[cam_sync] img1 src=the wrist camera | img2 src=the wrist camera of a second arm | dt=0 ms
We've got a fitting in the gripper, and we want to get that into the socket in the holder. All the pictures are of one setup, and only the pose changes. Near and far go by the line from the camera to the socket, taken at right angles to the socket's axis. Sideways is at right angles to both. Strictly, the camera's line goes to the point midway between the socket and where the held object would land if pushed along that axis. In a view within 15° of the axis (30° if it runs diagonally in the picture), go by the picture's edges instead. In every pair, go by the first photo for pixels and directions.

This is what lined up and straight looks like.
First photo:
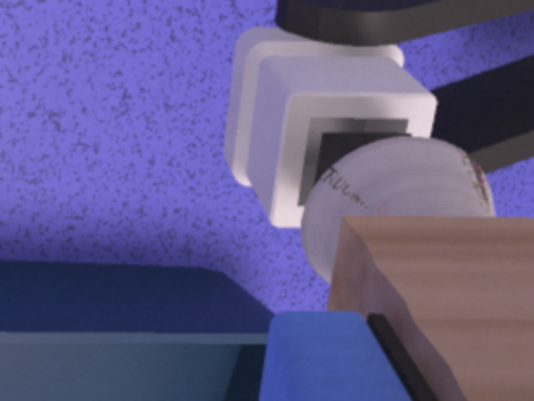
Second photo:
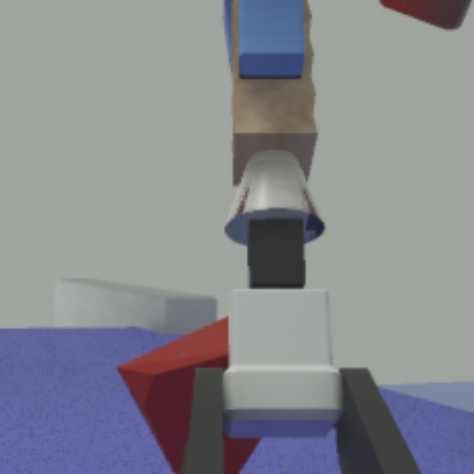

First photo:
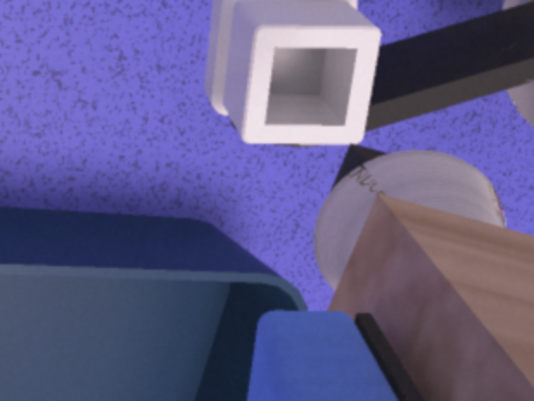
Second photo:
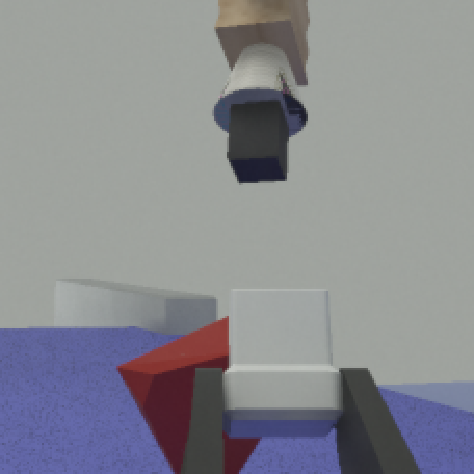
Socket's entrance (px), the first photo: [310, 87]
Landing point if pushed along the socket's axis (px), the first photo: [309, 107]

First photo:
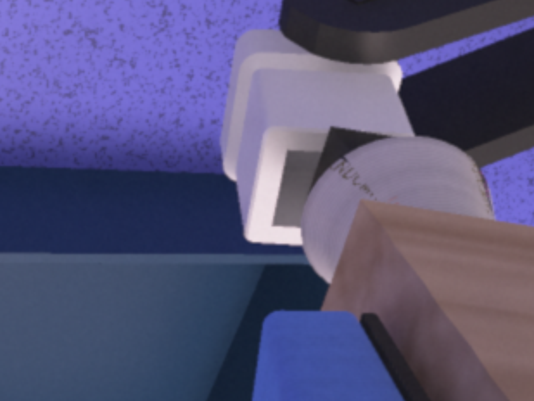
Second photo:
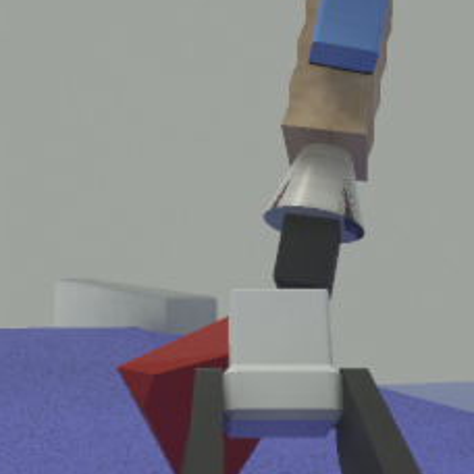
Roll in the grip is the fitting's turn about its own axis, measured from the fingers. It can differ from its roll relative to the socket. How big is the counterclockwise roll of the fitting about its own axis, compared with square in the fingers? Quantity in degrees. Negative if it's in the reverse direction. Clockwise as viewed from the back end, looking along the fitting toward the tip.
-9
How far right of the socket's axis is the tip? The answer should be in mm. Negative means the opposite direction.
4.1
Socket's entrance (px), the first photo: [327, 191]
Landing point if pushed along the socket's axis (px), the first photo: [355, 162]

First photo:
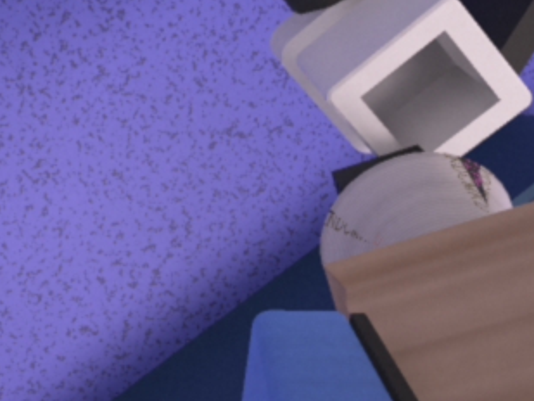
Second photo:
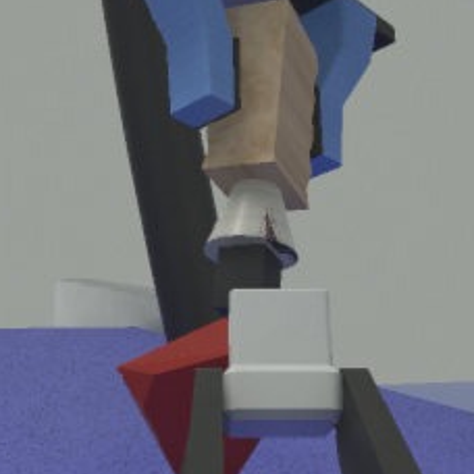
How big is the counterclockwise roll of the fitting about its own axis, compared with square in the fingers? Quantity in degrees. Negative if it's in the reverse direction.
21
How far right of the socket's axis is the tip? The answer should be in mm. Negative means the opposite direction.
-11.6
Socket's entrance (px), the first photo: [430, 98]
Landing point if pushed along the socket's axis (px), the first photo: [379, 190]
